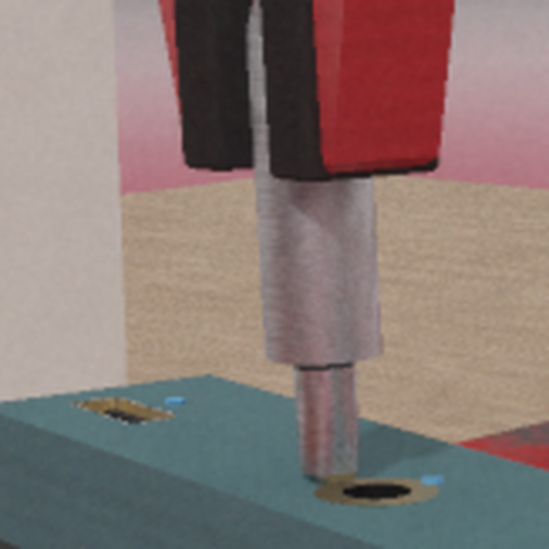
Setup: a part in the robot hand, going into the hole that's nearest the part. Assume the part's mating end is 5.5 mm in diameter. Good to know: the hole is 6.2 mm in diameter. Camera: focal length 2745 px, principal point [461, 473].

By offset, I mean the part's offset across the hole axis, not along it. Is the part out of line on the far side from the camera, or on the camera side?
On the far side from the camera, 4.4 mm.
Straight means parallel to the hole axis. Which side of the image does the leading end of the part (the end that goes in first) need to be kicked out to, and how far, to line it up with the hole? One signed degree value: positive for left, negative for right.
2°
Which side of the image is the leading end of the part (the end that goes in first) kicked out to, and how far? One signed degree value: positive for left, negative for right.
-2°
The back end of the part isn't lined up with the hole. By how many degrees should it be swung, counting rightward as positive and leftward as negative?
+2°
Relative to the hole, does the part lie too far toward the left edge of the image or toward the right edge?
It lies too far toward the left edge.
